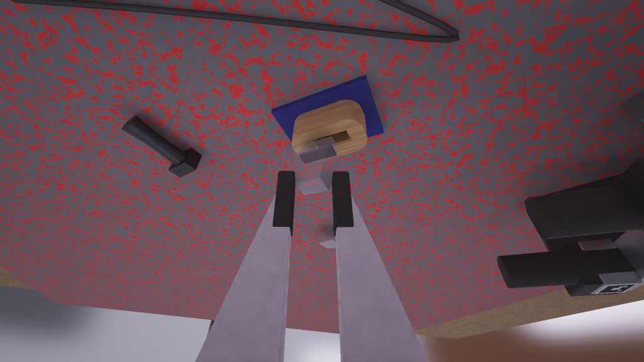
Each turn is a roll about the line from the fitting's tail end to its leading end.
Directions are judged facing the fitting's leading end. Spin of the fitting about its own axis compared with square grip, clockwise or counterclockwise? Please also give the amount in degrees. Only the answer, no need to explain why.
Clockwise, 28°
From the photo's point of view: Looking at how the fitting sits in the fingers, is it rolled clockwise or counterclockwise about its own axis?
Counterclockwise
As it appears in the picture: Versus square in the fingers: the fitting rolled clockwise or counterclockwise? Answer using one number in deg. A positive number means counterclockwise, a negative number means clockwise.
+28
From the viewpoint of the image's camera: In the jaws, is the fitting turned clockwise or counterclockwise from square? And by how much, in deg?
Counterclockwise, 28°
